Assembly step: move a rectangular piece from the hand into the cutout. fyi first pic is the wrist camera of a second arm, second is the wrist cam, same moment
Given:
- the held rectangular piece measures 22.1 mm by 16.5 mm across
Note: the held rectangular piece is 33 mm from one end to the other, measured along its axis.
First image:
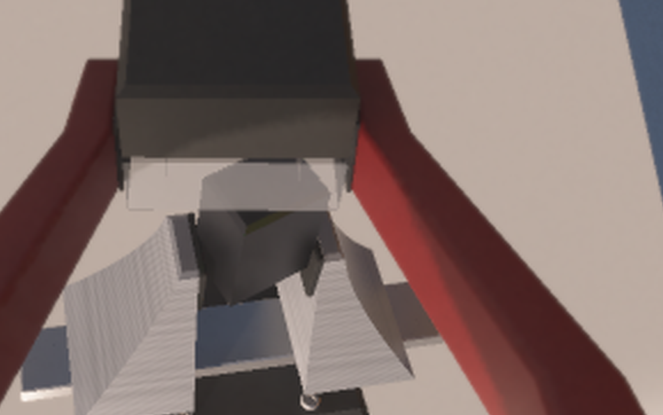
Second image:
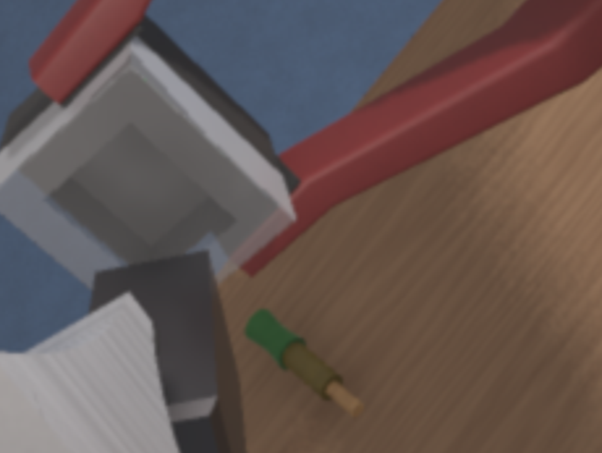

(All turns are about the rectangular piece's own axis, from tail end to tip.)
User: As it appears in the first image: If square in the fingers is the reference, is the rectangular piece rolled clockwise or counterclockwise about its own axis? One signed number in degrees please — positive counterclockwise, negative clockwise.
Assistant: 21

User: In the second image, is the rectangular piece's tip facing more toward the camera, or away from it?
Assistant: Away
